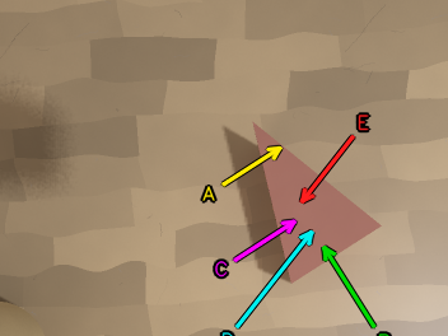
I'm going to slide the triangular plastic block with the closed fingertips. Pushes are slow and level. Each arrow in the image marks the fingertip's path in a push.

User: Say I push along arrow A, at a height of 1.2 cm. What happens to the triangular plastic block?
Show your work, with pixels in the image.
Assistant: The push goes from [223, 184] to [279, 148].
In the image, it goes mostly right.
The center of mass is at [307, 216].
The push's line passes above the center of mass.
Pushing right, above the center of mass, turns it clockwise.
Answer: It slides, and turns clockwise by about 30° (seen from above).
